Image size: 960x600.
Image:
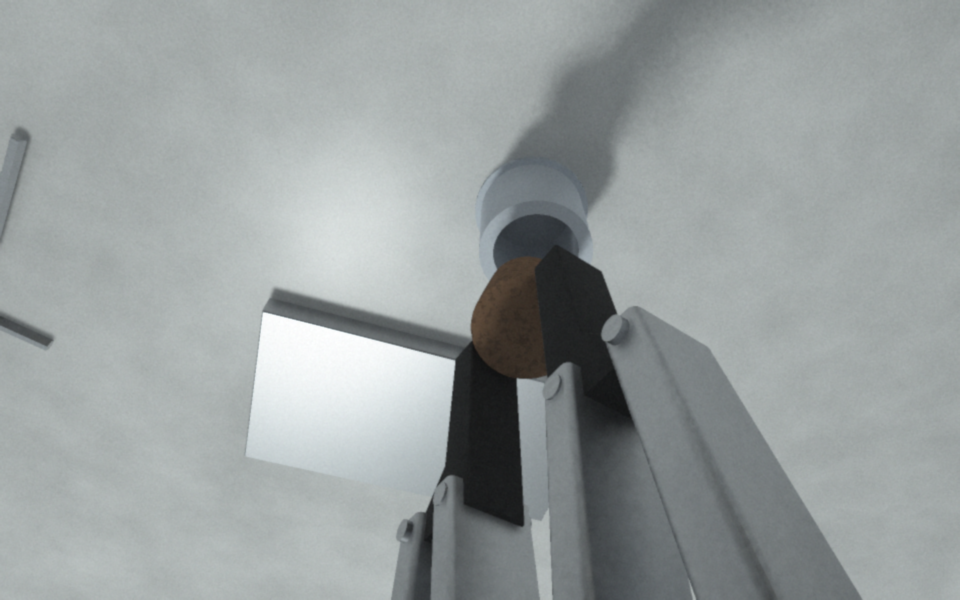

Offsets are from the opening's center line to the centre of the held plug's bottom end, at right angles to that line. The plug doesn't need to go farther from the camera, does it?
No, it doesn't.
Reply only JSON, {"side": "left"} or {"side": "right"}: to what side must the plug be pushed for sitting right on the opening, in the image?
{"side": "right"}
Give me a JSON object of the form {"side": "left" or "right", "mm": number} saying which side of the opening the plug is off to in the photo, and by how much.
{"side": "left", "mm": 3.5}
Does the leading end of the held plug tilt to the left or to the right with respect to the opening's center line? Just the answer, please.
Right
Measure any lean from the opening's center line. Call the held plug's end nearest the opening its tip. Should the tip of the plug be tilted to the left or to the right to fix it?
The tip should be tilted to the left.
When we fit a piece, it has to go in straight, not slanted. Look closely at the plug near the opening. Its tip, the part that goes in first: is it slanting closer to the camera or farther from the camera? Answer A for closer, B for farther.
B
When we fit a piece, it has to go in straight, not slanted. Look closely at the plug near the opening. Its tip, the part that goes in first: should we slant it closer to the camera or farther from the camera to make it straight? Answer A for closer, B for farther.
A
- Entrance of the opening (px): [535, 253]
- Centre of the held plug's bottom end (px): [527, 296]
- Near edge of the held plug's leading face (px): [524, 256]
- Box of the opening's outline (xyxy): [493, 214, 578, 289]
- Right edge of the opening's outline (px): [578, 249]
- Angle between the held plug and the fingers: 21 degrees
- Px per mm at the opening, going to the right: 3.5
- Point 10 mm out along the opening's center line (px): [537, 270]
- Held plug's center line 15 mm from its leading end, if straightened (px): [529, 327]
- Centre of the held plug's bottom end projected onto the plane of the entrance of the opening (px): [525, 270]
